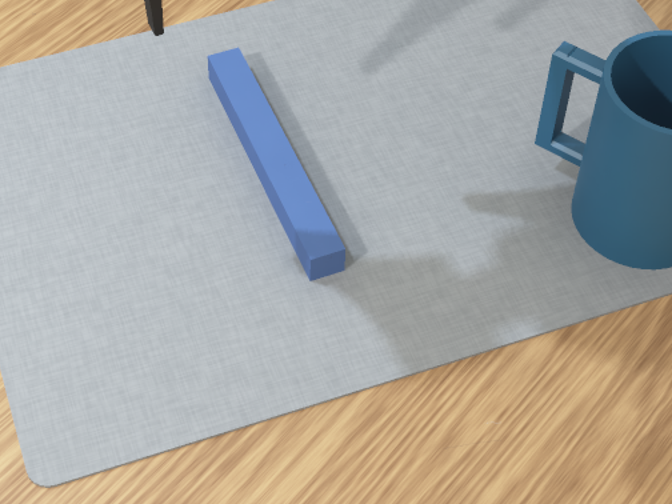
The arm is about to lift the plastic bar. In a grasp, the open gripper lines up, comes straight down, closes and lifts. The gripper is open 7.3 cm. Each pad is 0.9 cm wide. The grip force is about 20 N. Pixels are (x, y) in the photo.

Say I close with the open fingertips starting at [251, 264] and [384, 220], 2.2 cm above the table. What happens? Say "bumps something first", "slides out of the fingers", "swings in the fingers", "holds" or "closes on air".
closes on air
